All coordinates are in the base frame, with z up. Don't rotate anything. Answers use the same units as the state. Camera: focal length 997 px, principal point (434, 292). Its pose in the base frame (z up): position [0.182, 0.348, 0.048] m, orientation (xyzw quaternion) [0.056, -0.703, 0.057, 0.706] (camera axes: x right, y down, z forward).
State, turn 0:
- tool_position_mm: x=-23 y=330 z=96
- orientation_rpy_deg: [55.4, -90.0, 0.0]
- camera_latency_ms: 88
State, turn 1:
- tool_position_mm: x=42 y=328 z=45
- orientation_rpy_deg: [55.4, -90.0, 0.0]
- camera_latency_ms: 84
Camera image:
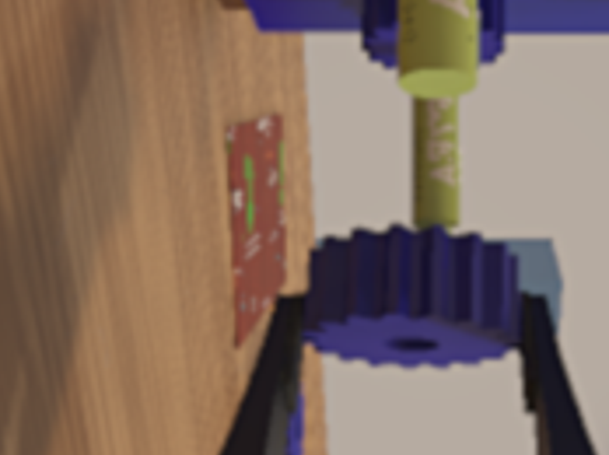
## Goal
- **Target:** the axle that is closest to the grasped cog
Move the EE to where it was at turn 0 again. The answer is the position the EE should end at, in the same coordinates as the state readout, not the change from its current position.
x=-23 y=330 z=96
